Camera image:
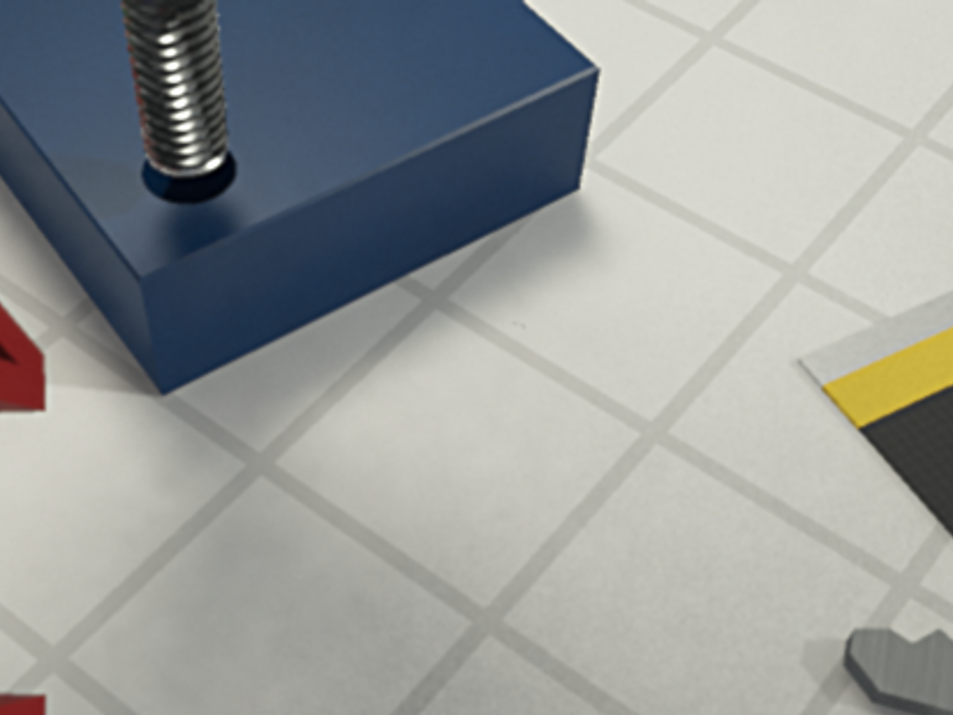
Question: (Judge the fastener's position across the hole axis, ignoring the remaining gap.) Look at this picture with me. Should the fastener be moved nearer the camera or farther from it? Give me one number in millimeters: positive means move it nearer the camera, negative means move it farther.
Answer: -4.0 mm
